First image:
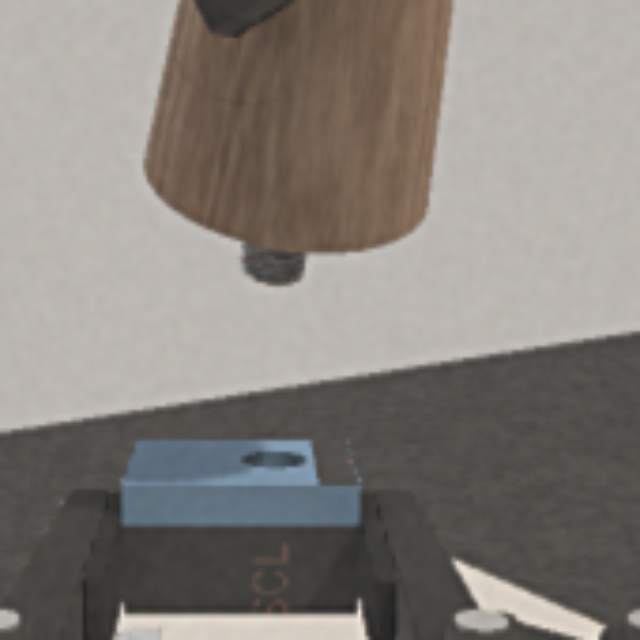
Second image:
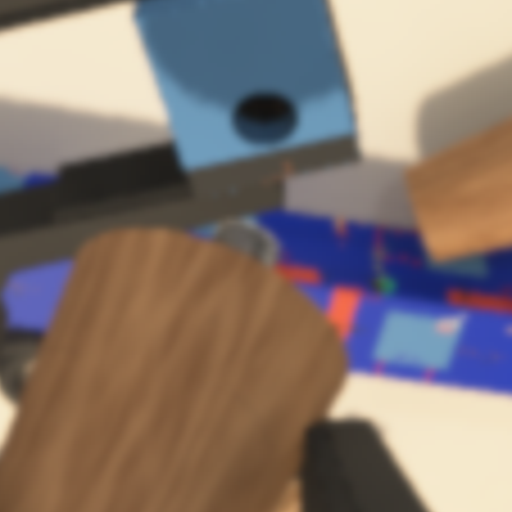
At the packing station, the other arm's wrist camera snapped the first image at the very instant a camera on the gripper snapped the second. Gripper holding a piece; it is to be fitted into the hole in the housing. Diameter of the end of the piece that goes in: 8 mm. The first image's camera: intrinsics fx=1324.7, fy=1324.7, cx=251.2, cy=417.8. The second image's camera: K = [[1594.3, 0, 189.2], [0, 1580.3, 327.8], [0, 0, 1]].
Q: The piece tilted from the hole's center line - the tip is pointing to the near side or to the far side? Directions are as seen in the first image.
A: Far side

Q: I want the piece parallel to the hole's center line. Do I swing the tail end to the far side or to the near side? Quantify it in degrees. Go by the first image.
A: 25 deg to the far side

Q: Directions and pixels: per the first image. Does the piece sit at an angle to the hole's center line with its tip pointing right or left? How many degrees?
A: 8 deg left

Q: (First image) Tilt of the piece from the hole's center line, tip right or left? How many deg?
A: 8 deg left

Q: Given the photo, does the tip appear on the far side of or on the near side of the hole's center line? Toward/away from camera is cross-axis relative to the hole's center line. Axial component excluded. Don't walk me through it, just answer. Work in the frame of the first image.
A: Near side

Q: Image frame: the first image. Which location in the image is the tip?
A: (271, 270)

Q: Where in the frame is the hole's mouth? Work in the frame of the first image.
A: (275, 459)

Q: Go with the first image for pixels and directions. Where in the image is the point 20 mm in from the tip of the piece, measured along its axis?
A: (297, 115)

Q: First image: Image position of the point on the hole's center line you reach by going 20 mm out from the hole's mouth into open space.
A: (275, 299)

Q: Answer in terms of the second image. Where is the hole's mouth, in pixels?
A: (265, 119)

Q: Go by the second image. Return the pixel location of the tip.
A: (248, 241)

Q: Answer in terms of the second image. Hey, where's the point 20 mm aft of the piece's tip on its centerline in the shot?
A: (181, 382)

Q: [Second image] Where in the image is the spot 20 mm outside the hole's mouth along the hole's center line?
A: (270, 219)

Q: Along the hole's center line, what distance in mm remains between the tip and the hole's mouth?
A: 23.8 mm

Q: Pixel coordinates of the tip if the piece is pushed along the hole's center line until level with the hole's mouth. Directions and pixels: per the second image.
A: (244, 119)

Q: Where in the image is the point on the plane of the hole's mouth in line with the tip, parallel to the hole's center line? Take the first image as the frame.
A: (270, 464)

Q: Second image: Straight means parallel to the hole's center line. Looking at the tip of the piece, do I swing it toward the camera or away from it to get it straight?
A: Away

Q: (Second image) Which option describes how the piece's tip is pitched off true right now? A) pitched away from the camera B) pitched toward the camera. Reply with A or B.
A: B
